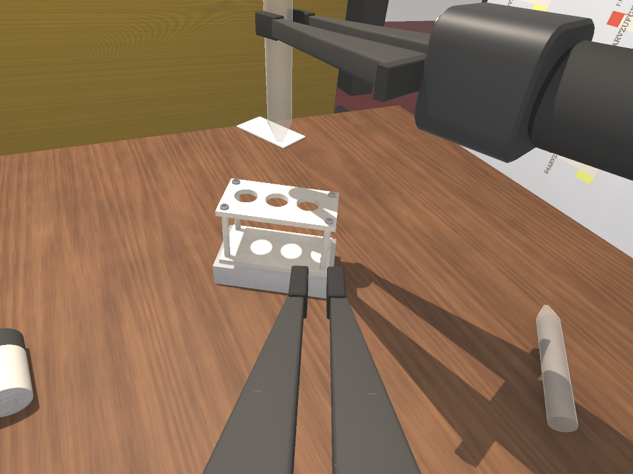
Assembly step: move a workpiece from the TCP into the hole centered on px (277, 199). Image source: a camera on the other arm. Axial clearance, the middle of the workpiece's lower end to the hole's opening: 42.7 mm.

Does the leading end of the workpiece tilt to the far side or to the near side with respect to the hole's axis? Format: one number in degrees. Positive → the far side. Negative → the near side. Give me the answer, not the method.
1
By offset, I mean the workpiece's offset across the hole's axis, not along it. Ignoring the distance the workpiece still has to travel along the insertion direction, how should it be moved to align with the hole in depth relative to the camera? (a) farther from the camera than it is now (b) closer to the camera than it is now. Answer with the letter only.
b
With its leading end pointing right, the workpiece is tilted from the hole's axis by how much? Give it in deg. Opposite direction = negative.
3
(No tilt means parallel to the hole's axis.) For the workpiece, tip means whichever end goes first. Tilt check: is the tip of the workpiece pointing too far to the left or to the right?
right
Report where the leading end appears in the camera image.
[280, 141]
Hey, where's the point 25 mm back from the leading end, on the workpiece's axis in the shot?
[279, 109]
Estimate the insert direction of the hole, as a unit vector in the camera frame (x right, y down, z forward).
[-0.10, 0.76, 0.64]
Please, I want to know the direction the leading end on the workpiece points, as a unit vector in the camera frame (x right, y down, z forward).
[-0.05, 0.75, 0.66]
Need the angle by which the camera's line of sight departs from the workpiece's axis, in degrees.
62
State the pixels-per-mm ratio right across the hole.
1.3
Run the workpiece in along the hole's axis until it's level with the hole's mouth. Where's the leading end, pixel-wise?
[278, 188]
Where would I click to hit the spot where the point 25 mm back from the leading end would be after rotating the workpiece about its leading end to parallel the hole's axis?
[281, 109]
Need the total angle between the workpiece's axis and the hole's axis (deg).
3
